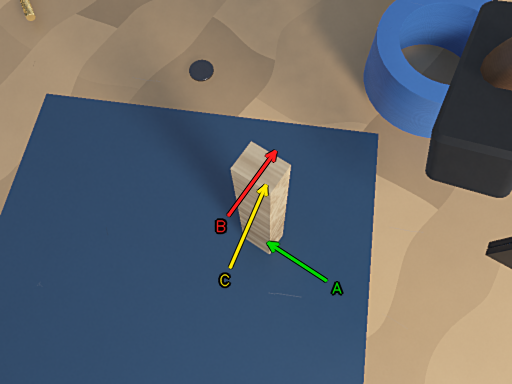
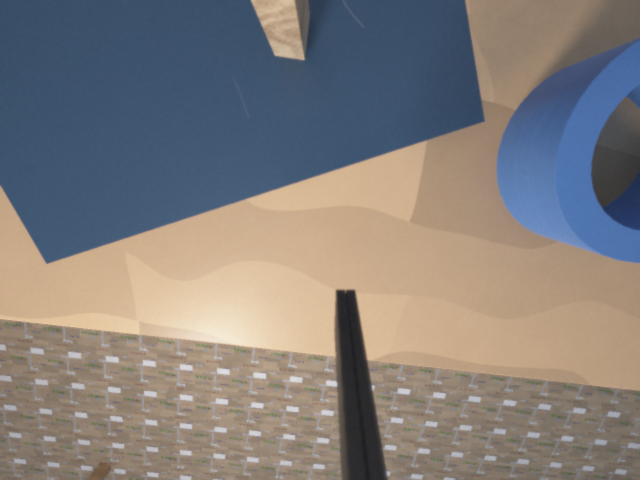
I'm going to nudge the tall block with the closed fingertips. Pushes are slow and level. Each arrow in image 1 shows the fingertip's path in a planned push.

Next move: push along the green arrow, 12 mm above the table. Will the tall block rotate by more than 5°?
Yes.
